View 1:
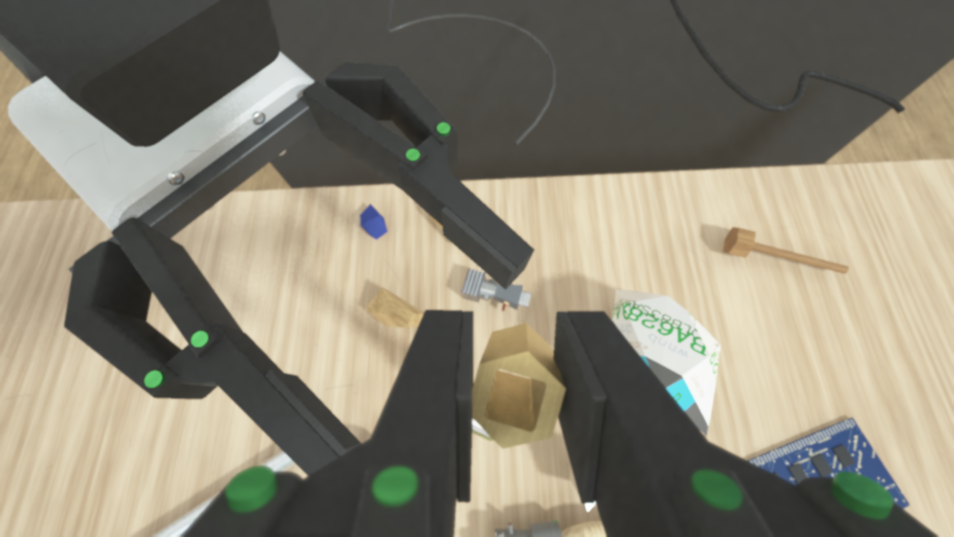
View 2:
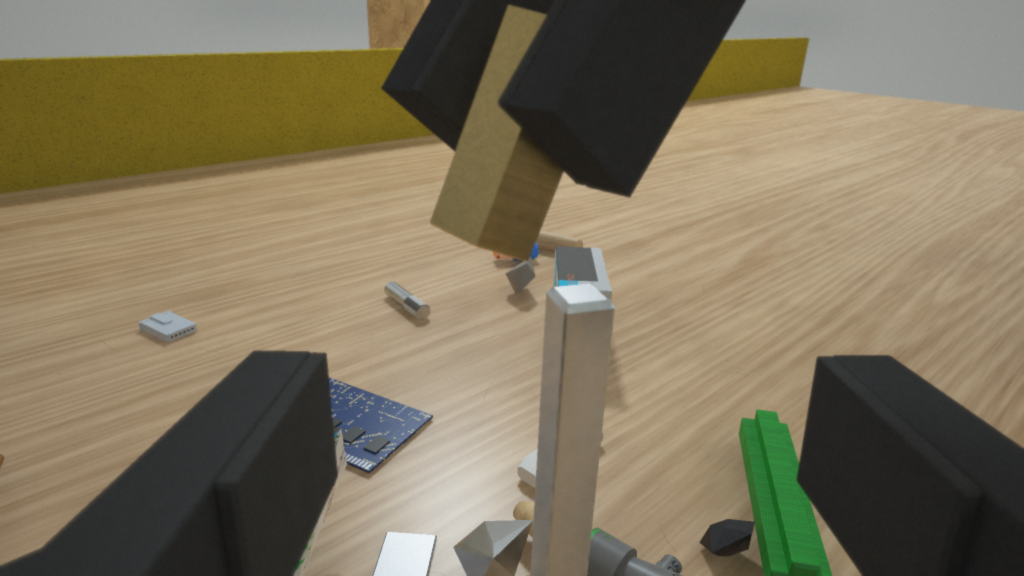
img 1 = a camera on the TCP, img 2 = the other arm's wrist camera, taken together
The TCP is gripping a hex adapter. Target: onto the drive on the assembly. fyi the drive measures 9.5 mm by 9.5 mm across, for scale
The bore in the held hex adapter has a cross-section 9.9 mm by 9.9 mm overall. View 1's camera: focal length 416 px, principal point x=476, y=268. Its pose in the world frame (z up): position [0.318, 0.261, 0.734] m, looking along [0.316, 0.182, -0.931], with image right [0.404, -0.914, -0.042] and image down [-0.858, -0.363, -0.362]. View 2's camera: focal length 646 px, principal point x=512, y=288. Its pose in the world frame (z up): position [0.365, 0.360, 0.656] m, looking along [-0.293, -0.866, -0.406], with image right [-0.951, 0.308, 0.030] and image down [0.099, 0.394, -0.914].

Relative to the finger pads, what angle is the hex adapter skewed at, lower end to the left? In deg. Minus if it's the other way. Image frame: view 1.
-6

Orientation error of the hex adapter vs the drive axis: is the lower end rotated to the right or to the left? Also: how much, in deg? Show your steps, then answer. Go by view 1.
Lower end at x=517, y=356
30 mm back along its center line: x=515, y=392
If it were straight, that would be at x=524, y=332
The difference has a component of 10.5 px to the left
At about 4.97 px/mm, that's 10.5 / 4.97 = 2.1 mm
Its top leans asin(2.1 / 30) = 4° that way, so its lower end points to the right
Answer: right, 4°

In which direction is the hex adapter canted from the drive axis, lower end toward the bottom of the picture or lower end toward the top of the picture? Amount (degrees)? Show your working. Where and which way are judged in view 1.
Lower end at x=517, y=356
30 mm back along its center line: x=515, y=392
If it were straight, that would be at x=524, y=332
The difference has a component of 58.1 px toward the bottom of the picture
At about 5.03 px/mm, that's 58.1 / 5.03 = 11.6 mm
Its top leans asin(11.6 / 30) = 23° that way, so its lower end points toward the top of the picture
Answer: up, 23°

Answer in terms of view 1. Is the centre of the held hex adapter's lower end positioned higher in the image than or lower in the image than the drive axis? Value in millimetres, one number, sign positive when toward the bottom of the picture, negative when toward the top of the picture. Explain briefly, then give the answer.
Lower end at x=517, y=356, drive at x=480, y=413
Gap along the axis ≈ 9.9 mm
Pushed straight on, it lands at x=515, y=362
Its miss has a component of 50.8 px toward the top of the picture
Scale that way ≈ 3.6 px/mm
Offset = 50.8 / 3.6 = 14.1 mm
Answer: -14.1

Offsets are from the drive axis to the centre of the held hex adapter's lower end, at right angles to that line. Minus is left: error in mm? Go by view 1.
10.3 mm

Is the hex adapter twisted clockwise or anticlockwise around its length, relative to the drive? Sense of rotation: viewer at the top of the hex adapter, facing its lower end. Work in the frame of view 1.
anticlockwise

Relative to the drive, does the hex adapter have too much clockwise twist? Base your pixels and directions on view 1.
No.
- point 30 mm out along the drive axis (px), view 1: x=476, y=408
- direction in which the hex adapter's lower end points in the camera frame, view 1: [0.11, -0.03, 0.99]
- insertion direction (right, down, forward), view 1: [0.04, 0.36, 0.93]
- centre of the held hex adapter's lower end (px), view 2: x=480, y=240
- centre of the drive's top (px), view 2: x=580, y=293
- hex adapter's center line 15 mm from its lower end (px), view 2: x=513, y=153
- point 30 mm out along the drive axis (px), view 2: x=594, y=117
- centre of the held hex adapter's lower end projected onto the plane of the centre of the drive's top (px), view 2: x=480, y=294
